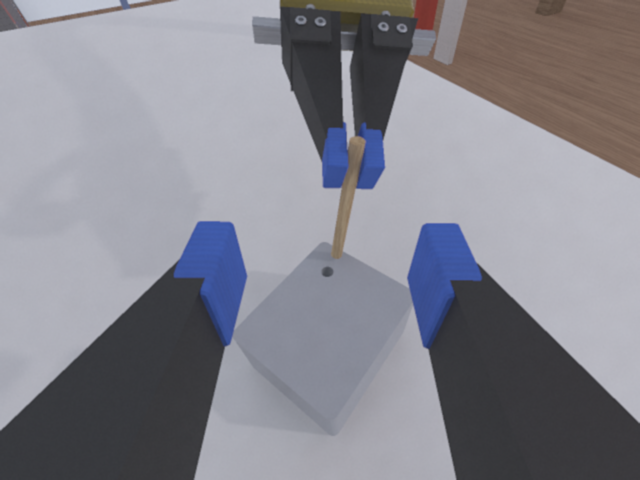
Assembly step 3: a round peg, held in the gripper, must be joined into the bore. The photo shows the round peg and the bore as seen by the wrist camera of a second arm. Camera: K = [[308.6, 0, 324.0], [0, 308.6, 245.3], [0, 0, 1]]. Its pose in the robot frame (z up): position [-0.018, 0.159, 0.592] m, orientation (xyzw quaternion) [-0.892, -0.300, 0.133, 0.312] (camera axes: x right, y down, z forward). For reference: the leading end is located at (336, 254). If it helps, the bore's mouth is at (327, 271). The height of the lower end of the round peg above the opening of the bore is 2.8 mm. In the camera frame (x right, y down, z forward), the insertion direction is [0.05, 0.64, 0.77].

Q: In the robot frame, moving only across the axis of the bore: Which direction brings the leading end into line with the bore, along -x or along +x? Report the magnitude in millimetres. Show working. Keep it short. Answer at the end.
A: Move right ≈ -5.6 mm, along [0.77, 0.64, 0.00]
Move to the far side ≈ -9.4 mm, along [-0.64, 0.77, 0.00]
x: -5.6 × 0.77 + -9.4 × -0.64 = 1.7 mm
=> +x, 1.7 mm
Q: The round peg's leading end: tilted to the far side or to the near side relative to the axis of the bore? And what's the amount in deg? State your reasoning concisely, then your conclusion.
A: If it were straight, the round peg would be seen about 38° from end-on
It's seen about 38° from end-on
Its rear end leans 38 - 38 = 0°
=> 0°
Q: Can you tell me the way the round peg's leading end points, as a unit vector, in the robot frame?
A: [-0.10, -0.08, -0.99]
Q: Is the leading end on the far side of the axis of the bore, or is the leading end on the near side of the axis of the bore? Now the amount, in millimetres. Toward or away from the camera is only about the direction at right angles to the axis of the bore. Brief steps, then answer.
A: Leading end at (336, 254), bore at (327, 271)
Gap along the axis ≈ 2.8 mm
Pushed straight in, it lands at (336, 257)
Its miss has a component of 13.7 px to the far side
Scale that way ≈ 1.46 px/mm
Offset = 13.7 / 1.46 = 9.4 mm
=> far side, 9.4 mm
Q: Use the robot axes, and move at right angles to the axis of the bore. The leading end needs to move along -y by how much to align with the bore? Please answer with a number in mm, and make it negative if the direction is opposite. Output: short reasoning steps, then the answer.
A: Move right ≈ -5.6 mm, along [0.77, 0.64, 0.00]
Move to the far side ≈ -9.4 mm, along [-0.64, 0.77, 0.00]
y: -5.6 × 0.64 + -9.4 × 0.77 = -10.8 mm
=> 10.8
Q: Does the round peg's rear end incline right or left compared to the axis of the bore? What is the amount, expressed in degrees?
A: right, 8°
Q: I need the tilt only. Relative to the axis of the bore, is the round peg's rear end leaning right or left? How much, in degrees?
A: right, 8°
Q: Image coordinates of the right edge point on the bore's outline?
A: (333, 271)
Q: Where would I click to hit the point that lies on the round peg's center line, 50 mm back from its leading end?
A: (349, 183)
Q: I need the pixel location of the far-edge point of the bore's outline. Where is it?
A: (327, 266)
